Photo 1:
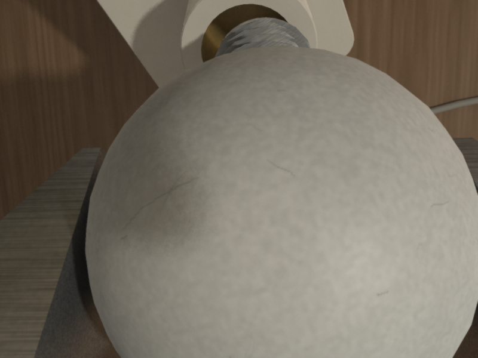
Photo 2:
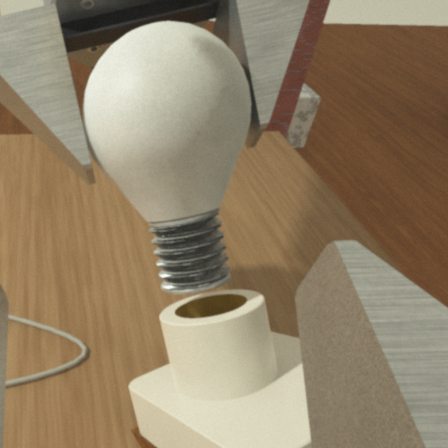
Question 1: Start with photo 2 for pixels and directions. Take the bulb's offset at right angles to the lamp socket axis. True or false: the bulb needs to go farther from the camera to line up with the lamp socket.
True

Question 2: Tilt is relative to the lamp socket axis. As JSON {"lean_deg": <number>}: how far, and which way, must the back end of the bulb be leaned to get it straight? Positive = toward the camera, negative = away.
{"lean_deg": -2}

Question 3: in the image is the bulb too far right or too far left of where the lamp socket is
too far left

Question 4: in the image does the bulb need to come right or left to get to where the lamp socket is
right

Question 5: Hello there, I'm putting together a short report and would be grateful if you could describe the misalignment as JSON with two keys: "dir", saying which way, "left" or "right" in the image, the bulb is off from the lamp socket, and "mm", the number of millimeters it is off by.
{"dir": "left", "mm": 3}
